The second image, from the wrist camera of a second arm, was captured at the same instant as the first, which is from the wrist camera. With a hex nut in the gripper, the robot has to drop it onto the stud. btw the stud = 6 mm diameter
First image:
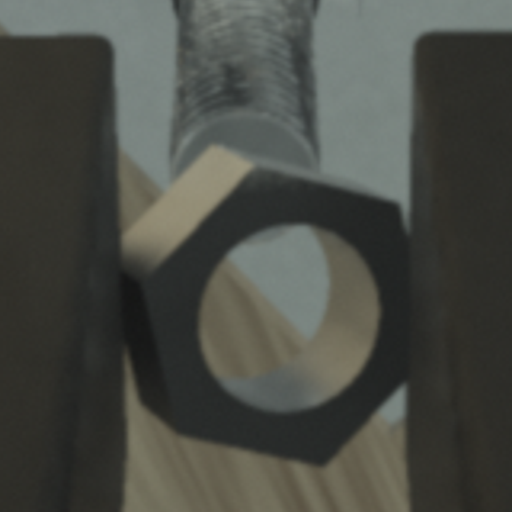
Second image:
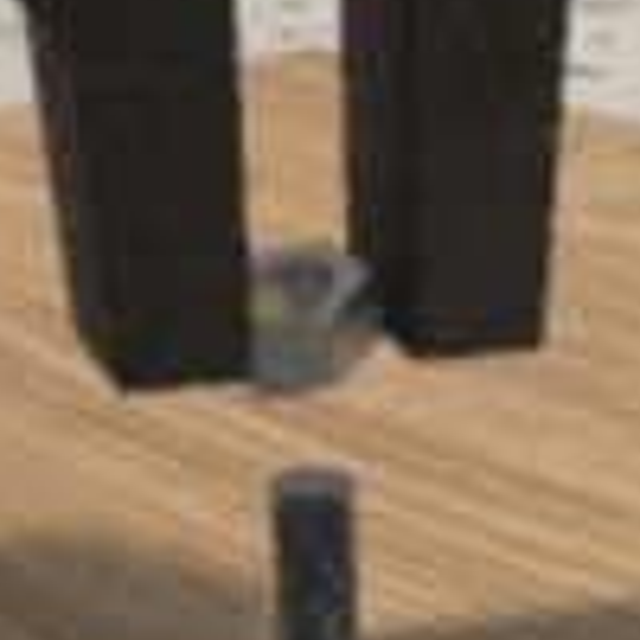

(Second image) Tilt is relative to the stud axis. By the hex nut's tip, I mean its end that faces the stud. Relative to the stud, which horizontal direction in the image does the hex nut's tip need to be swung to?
Left

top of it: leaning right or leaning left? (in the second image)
left

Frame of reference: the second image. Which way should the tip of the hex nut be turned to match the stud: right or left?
Left

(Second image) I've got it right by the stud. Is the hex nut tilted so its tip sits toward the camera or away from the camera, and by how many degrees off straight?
Tip away from the camera, 21°

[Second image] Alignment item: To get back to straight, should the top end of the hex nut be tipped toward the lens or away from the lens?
The top end should be tipped 21° away from the lens.
